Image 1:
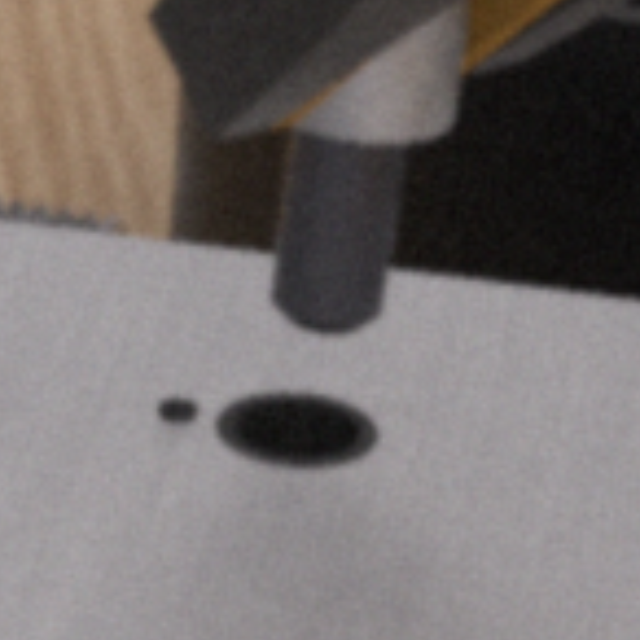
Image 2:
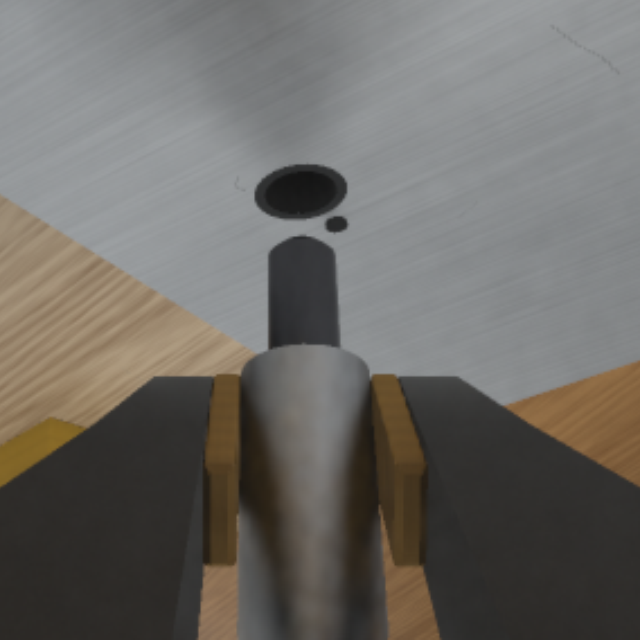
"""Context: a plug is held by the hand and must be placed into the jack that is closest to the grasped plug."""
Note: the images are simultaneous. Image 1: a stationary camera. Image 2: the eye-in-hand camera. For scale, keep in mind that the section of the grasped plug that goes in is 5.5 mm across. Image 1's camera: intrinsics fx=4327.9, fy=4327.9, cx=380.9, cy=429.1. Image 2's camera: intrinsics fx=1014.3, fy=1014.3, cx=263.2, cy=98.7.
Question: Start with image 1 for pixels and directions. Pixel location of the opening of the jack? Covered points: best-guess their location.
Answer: [296, 429]
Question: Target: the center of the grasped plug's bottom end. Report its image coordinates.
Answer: [324, 318]
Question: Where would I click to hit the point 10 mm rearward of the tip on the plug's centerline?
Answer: [351, 125]
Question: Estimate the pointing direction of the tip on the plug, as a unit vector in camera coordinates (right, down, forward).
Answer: [-0.13, 0.90, 0.41]
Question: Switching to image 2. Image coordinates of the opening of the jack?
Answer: [300, 192]
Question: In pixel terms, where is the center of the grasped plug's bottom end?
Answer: [301, 249]
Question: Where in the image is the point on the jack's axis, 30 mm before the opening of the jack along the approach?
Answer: [347, 560]
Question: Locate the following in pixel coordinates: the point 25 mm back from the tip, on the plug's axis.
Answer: [311, 576]
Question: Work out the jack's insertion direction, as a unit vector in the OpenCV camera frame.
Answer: [-0.08, -0.75, 0.66]
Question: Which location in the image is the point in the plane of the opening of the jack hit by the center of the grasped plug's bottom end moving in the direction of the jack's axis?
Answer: [294, 188]
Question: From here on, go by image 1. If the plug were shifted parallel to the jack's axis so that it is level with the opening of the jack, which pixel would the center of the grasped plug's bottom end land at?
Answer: [315, 431]
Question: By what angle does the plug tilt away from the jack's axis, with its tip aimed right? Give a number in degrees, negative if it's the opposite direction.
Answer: -3
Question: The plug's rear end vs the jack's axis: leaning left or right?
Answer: Right
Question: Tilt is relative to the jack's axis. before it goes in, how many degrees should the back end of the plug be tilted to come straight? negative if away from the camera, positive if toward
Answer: +3°
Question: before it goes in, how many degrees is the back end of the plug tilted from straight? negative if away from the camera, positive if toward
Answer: -3°
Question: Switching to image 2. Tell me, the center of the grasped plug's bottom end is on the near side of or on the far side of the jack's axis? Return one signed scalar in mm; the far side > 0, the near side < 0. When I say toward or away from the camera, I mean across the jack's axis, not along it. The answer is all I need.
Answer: -1
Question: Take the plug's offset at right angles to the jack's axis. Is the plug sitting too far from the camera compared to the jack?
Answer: No
